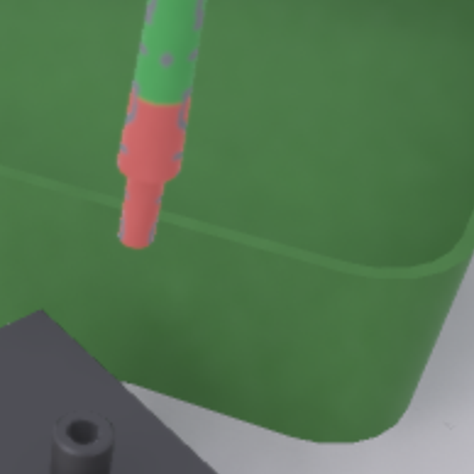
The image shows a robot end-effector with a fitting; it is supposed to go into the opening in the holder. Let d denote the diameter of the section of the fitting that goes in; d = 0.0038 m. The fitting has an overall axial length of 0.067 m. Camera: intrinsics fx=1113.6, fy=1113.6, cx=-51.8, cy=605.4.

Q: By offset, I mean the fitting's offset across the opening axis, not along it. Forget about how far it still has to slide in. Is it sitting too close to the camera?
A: No

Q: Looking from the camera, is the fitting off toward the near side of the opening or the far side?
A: Far side

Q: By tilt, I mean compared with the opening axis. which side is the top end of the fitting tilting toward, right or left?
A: right

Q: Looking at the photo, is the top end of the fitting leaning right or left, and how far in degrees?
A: Right, 2.2°

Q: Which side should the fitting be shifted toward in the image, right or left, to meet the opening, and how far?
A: Left, 3.5 mm

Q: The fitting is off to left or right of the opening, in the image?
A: Right

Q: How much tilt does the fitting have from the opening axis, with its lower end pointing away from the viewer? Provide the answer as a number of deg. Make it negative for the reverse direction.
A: -1.2

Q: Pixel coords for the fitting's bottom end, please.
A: (136, 237)

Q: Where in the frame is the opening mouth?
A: (84, 431)

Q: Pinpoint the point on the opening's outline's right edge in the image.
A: (100, 432)

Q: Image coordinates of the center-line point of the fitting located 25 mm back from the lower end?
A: (176, 3)

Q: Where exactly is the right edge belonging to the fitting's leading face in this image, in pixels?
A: (153, 239)

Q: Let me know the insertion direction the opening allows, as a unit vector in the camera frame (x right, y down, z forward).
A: [0.03, 0.58, 0.81]

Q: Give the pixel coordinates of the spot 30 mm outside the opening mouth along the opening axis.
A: (103, 235)

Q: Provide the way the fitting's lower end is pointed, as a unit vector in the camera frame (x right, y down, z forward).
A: [-0.01, 0.59, 0.81]

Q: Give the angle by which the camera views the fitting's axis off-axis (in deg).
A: 55.2°

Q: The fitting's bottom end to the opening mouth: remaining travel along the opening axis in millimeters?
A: 29.0 mm

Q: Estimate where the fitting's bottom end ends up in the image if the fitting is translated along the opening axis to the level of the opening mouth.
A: (111, 425)
